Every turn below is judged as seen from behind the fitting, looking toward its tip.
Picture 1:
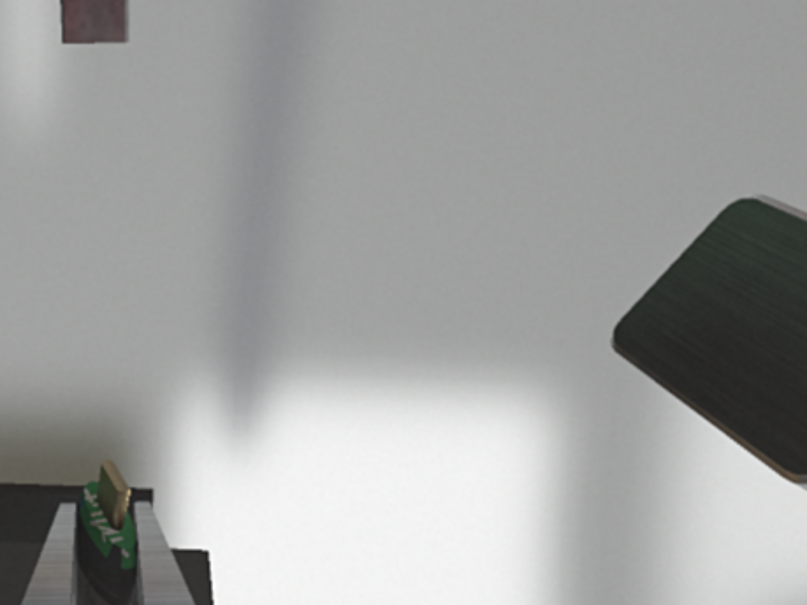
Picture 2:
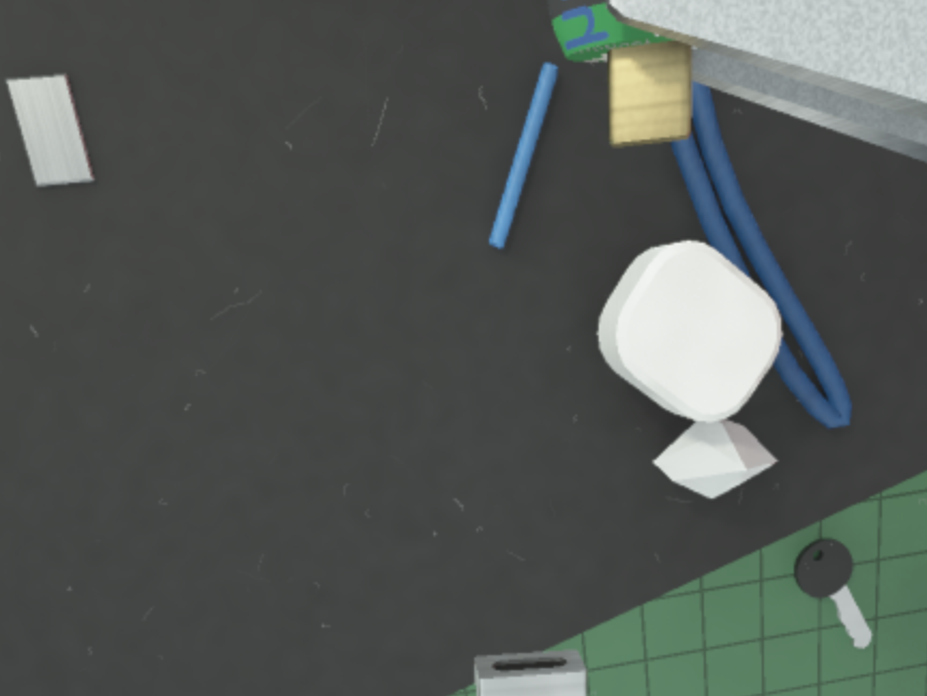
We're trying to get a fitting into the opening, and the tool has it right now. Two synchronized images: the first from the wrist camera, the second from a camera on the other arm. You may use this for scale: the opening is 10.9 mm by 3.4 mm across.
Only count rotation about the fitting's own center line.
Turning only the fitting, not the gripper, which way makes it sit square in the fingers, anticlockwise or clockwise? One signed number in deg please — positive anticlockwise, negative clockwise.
21
